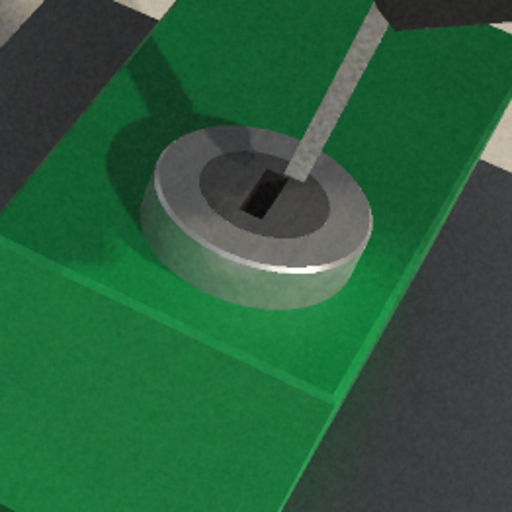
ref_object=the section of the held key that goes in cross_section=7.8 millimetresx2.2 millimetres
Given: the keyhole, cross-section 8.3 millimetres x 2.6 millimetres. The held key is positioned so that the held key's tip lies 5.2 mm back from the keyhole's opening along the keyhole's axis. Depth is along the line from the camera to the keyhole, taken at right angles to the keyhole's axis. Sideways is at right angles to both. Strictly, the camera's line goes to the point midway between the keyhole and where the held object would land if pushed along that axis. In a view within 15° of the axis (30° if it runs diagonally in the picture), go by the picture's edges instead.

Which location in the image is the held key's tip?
[296, 173]

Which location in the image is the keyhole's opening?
[264, 194]

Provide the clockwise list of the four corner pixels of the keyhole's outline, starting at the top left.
[266, 168], [289, 179], [261, 220], [238, 209]

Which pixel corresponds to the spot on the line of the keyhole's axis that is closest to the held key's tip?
[281, 155]

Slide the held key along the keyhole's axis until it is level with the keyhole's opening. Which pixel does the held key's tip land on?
[279, 211]

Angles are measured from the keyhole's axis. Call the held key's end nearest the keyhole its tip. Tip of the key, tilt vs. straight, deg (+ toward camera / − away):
7°

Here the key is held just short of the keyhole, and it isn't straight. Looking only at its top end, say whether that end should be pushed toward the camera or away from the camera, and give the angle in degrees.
Toward the camera, 7°

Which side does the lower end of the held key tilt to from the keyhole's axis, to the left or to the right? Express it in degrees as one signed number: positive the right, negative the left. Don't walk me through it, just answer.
-3

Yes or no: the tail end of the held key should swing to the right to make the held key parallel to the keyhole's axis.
no

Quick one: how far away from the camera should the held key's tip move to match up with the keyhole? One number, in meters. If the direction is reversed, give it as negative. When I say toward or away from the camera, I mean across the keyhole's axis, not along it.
0.002

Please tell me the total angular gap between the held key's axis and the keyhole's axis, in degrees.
8°
